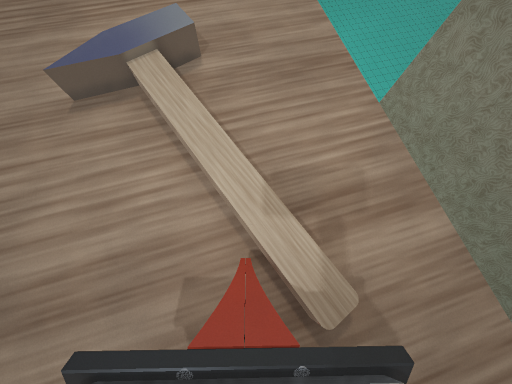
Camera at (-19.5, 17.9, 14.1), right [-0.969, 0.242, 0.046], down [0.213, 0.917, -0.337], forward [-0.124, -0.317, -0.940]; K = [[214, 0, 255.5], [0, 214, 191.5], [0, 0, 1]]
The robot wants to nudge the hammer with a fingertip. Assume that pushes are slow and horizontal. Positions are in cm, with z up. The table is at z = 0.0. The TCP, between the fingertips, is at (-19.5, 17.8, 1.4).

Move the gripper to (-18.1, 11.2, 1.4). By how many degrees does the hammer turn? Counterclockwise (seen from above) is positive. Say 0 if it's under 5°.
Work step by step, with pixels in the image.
The push goes from (245, 267) to (201, 168).
In the image, it goes mostly up.
The center of mass is at (150, 62).
The push's line passes through the center of mass.
Pushing up, through the center of mass, slides it with almost no turn.
Answer: 0
